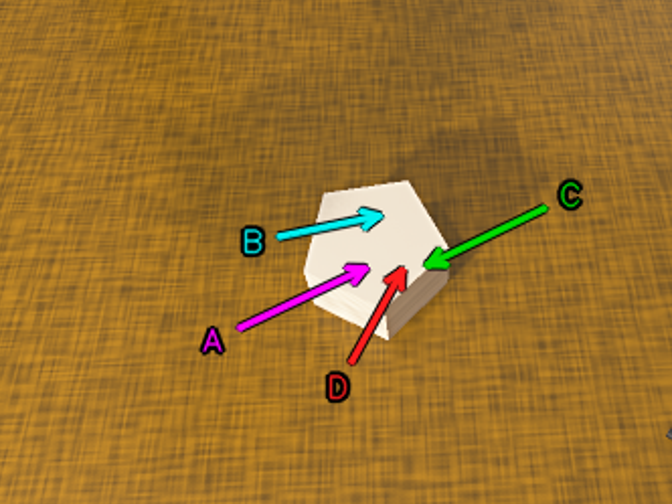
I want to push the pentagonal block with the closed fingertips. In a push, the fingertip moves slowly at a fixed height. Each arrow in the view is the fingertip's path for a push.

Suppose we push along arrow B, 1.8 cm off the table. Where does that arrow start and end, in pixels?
From [279, 236] to [379, 215]

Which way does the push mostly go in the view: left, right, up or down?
right

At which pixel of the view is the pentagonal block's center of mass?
[376, 256]

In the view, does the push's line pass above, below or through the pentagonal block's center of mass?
Above it

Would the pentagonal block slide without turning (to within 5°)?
No
